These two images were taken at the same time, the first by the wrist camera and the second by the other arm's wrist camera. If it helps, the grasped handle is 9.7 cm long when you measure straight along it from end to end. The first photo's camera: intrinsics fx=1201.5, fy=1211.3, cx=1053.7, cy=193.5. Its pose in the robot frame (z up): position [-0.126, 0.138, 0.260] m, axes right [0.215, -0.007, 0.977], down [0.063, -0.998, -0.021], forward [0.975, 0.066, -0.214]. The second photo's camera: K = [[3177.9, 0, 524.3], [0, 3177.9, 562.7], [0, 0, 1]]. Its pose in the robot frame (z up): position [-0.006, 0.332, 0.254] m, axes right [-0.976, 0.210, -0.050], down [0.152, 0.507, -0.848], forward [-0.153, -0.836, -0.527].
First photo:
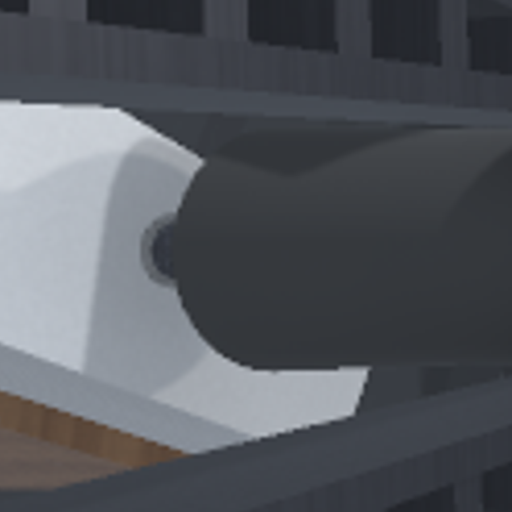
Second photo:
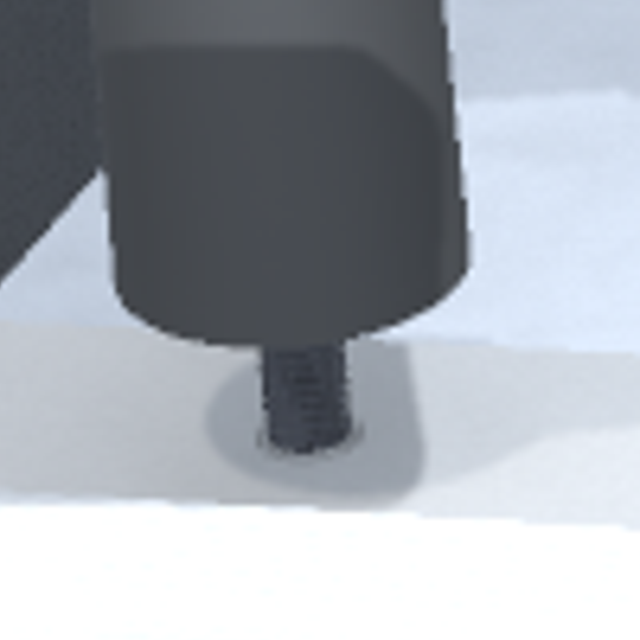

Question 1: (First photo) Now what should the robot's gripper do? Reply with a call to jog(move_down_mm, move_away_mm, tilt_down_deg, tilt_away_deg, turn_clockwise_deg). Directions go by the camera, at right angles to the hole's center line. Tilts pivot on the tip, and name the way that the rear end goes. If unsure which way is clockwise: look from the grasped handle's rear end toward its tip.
jog(0.0, 0.0, 0, 0, 0)
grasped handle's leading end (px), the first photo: [176, 250]
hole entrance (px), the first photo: [175, 250]
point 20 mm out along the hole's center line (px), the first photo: [342, 248]
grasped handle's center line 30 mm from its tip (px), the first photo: [432, 246]
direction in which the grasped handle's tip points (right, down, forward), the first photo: [-0.98, 0.02, 0.21]
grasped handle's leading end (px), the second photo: [309, 433]
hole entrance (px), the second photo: [309, 435]
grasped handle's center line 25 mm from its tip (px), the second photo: [276, 98]
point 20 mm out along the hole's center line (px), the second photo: [283, 170]
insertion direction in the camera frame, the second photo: [0.05, 0.85, 0.53]
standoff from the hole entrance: 0.1 mm
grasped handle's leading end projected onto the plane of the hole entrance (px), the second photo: [309, 435]
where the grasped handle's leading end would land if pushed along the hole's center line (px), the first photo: [175, 250]
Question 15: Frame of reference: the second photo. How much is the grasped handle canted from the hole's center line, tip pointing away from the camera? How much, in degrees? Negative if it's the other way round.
0.0
